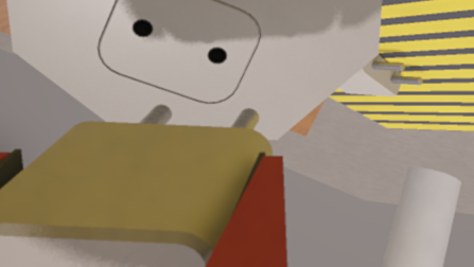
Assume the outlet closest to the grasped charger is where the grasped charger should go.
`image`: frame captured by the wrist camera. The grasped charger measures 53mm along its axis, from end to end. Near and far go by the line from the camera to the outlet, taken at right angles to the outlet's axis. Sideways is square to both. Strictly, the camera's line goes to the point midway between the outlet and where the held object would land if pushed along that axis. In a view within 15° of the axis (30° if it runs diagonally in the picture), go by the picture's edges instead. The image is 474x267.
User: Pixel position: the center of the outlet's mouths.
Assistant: [180, 42]
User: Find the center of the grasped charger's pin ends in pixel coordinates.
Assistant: [206, 114]
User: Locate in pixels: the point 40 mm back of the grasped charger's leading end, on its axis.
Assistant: [120, 224]
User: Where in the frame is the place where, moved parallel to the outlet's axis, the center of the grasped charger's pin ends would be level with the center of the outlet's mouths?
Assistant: [221, 57]
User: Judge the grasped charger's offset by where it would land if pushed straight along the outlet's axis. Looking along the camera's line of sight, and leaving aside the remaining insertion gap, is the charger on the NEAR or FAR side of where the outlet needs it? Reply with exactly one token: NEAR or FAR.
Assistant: FAR
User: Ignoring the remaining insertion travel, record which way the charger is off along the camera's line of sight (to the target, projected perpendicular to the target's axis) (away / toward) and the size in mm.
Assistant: Away, 1.2 mm
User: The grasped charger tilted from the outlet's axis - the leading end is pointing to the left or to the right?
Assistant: Right
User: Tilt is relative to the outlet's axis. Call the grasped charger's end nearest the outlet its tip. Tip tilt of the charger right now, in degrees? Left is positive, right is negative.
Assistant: -12°
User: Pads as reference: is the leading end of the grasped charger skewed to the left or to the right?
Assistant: Right
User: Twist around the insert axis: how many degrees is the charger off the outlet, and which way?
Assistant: 25°, counterclockwise
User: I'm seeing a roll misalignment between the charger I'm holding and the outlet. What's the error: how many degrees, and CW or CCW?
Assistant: 25° CCW
